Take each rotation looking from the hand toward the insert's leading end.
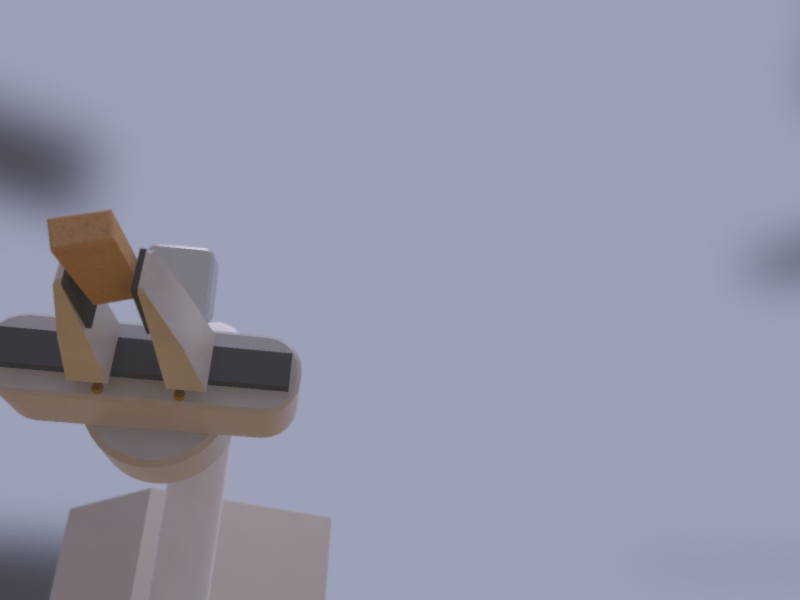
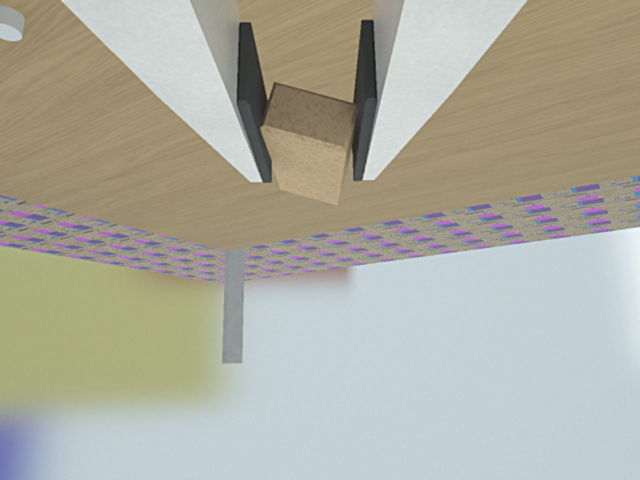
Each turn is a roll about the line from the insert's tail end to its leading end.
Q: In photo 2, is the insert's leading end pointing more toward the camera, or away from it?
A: away

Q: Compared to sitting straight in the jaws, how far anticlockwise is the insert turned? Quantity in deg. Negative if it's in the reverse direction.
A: -17

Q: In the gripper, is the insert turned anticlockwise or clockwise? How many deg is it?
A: 17 degrees clockwise
